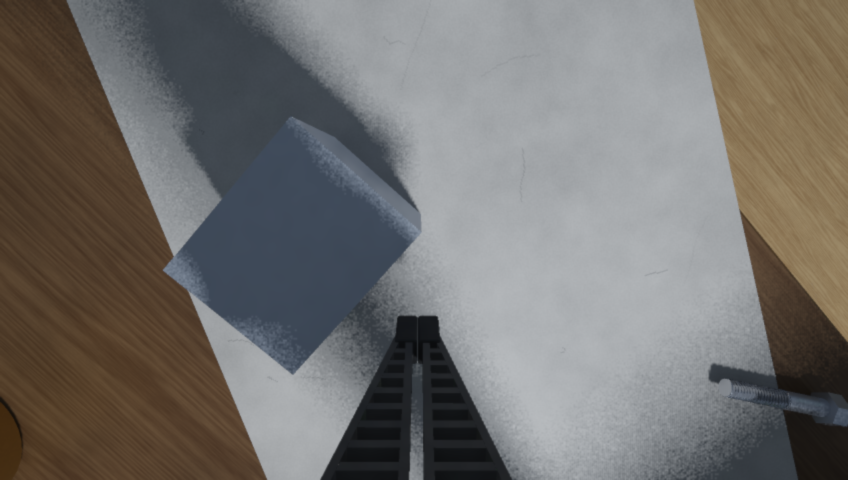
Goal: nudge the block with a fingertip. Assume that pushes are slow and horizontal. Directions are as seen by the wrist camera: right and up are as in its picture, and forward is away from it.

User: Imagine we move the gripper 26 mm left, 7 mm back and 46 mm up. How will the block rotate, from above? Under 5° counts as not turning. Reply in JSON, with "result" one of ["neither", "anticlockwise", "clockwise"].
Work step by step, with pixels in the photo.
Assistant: The push goes from (417, 326) to (356, 219).
In the photo, it goes mostly up.
The center of mass is at (317, 236).
The push's line passes right of the center of mass.
Pushing up, right of the center of mass, turns it counterclockwise.
Answer: {"result": "anticlockwise"}

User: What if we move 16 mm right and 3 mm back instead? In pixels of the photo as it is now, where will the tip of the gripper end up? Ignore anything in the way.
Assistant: (455, 328)

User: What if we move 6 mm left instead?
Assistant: (404, 326)

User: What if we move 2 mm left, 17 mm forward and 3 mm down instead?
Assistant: (414, 325)

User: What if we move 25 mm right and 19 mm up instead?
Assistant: (475, 283)
